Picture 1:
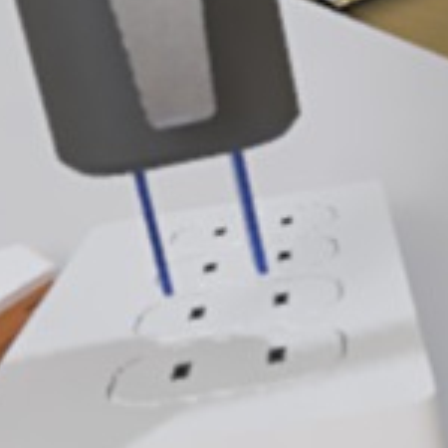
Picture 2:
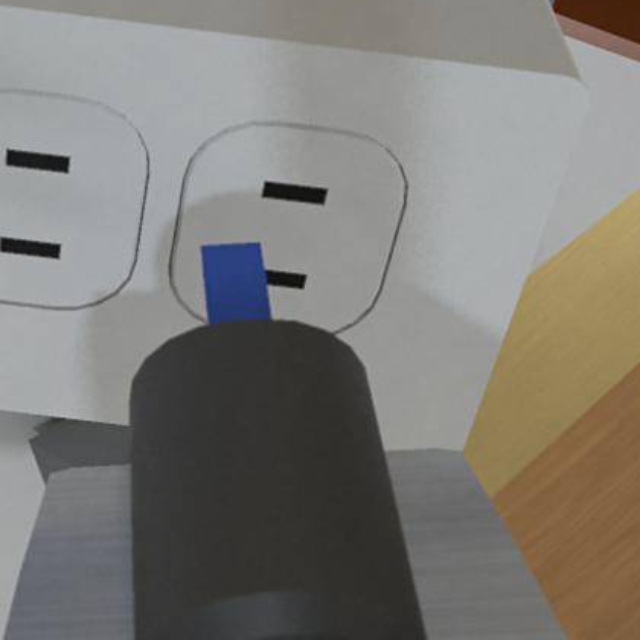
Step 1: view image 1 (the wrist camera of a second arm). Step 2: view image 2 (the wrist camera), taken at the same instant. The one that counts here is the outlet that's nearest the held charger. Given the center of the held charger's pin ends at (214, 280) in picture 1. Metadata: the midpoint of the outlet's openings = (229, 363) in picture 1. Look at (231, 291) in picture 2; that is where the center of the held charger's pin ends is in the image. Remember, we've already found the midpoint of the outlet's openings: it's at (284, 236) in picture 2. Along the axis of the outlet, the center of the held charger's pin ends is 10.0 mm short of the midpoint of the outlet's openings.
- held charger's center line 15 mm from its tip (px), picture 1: (189, 173)
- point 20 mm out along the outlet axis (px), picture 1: (198, 216)
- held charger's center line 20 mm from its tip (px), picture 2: (248, 435)
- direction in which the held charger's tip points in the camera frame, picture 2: [-0.01, -0.56, 0.83]
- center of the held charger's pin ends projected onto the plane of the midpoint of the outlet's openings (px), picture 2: (230, 232)
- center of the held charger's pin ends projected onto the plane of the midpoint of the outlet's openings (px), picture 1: (229, 349)

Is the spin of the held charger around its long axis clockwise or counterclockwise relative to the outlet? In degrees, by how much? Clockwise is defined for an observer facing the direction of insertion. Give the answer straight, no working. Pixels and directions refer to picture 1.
10° counterclockwise

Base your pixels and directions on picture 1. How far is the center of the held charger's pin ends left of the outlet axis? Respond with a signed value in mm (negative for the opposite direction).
-0.4

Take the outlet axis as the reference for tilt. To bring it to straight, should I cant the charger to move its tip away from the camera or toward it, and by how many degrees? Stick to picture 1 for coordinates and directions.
Tip toward the camera, 4°

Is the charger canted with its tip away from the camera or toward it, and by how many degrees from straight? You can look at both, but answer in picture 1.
Tip away from the camera, 4°

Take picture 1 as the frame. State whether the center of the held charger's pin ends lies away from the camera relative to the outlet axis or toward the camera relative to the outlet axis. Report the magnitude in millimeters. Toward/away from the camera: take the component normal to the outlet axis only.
6.2 mm away

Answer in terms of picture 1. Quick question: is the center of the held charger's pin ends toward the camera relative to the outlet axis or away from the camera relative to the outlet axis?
away

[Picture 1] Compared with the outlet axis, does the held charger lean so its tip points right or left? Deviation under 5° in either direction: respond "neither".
neither
